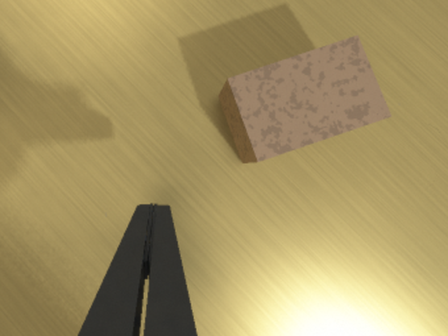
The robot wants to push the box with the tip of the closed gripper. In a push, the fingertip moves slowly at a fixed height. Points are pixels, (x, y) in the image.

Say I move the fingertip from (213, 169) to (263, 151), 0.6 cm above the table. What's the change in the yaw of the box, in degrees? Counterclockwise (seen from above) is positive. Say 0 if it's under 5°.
13
